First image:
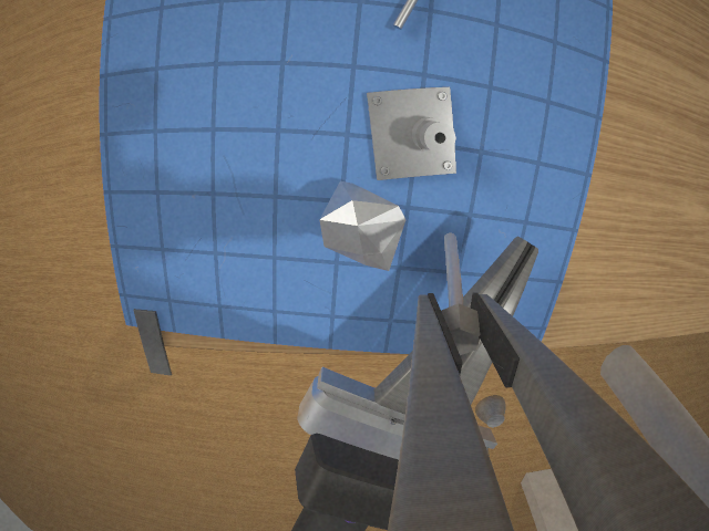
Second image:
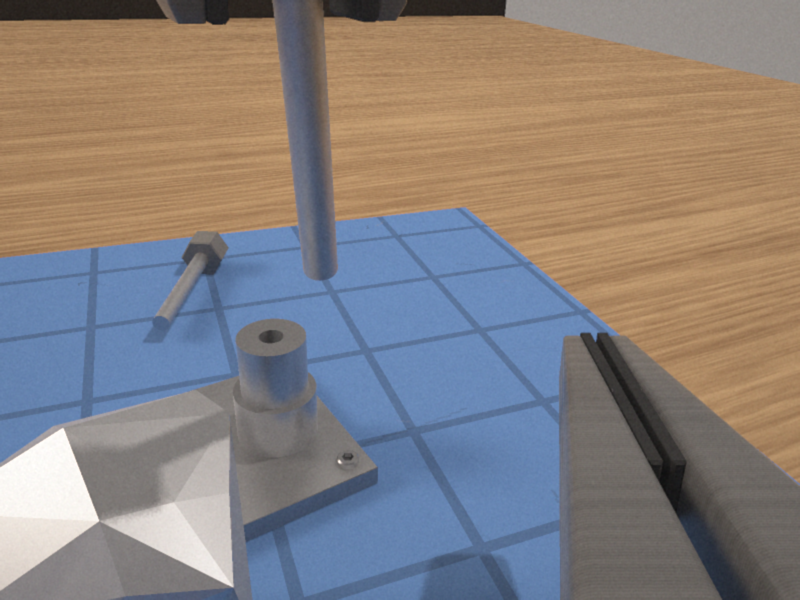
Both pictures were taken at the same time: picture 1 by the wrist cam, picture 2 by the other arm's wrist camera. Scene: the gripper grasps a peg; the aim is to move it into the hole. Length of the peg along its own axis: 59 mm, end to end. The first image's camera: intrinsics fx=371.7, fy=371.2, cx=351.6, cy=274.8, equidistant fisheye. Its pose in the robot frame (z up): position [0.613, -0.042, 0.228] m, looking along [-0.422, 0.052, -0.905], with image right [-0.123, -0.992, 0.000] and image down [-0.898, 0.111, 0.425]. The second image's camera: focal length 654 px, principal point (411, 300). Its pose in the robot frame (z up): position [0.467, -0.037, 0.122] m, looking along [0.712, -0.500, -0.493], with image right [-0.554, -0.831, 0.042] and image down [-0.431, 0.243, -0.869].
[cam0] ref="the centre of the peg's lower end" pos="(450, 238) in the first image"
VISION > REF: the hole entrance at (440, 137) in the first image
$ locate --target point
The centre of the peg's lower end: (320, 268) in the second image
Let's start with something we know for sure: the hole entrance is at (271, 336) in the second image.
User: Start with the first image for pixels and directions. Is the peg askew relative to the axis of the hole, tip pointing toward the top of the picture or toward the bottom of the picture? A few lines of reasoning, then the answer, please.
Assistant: Tip at (450, 238)
50 mm back along its center line: (457, 322)
If it were straight, that would be at (485, 288)
The difference has a component of 37.7 px toward the bottom of the picture
At about 2.57 px/mm, that's 37.7 / 2.57 = 14.7 mm
Its back end leans asin(14.7 / 50) = 17° that way, so its tip points toward the top of the picture
So: Up

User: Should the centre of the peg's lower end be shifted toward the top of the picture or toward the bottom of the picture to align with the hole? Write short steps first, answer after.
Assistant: Tip at (450, 238), hole at (440, 137)
Gap along the axis ≈ 38.5 mm
Pushed straight in, it lands at (433, 214)
Its miss has a component of 77.1 px toward the bottom of the picture
Scale that way ≈ 1.83 px/mm
Offset = 77.1 / 1.83 = 42.1 mm
So: Up

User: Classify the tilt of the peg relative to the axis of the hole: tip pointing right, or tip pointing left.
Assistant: Right

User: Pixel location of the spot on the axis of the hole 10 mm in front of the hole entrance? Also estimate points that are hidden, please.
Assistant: (444, 139)

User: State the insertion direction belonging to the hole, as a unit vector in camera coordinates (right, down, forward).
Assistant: [0.00, -0.43, 0.90]

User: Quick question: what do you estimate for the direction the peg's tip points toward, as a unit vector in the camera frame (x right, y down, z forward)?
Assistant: [0.14, -0.67, 0.73]

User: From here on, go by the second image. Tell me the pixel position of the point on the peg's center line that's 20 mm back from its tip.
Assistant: (312, 168)

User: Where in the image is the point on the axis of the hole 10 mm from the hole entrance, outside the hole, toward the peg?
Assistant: (268, 300)

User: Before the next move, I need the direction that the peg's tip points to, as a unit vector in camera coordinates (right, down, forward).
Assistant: [-0.04, 0.66, 0.75]

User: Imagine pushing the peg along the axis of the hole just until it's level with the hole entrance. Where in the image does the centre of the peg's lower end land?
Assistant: (325, 447)

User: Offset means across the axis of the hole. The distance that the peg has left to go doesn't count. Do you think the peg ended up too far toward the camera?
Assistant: Yes
